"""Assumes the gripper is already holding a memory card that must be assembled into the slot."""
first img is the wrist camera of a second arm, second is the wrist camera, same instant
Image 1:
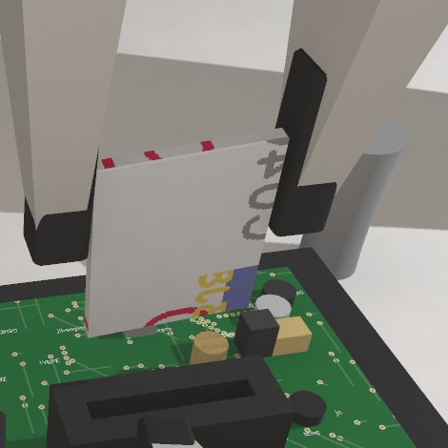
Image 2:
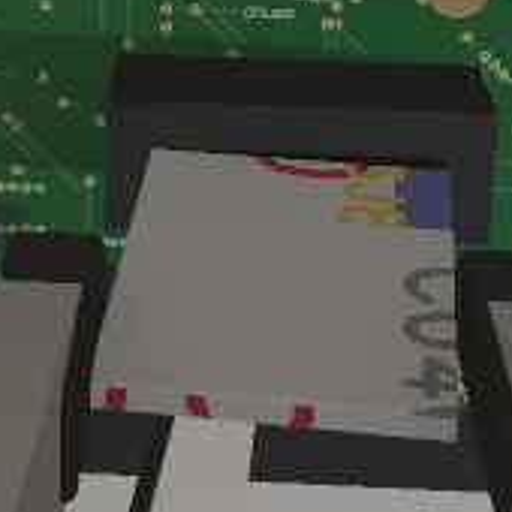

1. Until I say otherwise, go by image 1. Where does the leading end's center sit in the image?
(166, 317)
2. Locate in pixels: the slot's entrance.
(170, 398)
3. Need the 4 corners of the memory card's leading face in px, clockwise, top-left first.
(84, 327), (242, 297), (248, 307), (88, 338)
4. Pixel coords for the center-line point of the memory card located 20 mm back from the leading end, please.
(180, 220)
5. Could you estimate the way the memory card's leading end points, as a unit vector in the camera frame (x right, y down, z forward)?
[0.05, 0.66, 0.75]
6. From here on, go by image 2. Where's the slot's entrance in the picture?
(298, 172)
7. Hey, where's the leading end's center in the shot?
(299, 170)
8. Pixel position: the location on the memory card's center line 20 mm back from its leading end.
(282, 308)
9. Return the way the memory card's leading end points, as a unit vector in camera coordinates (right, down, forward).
[0.15, -0.40, 0.91]
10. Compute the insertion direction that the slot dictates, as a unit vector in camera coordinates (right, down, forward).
[0.06, -0.26, 0.96]
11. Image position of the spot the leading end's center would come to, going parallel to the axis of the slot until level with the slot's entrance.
(294, 120)
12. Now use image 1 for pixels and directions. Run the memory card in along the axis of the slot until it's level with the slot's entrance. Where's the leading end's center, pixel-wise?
(156, 375)
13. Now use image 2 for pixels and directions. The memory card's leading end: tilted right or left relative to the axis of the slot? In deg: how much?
6° right
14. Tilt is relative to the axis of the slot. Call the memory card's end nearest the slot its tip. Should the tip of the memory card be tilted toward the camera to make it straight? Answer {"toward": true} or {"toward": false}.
{"toward": false}
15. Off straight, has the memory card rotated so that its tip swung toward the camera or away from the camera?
Toward the camera
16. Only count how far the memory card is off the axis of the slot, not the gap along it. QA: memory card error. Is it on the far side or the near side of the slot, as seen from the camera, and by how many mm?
Near side, 4.9 mm
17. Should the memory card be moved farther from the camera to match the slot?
Yes
